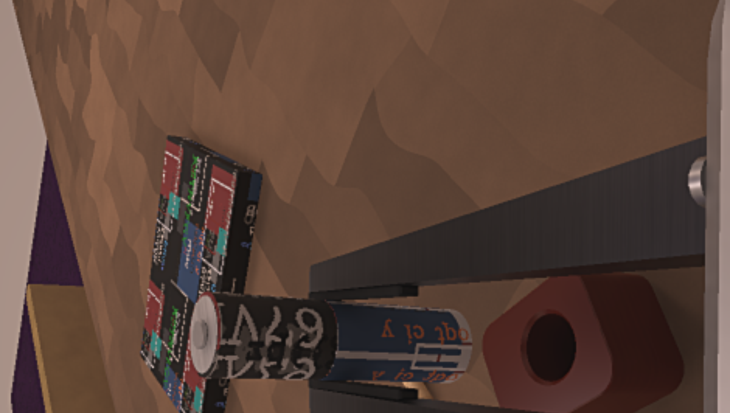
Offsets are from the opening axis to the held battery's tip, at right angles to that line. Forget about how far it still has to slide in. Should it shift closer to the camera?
No

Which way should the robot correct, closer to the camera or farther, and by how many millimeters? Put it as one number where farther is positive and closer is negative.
+3.6 mm
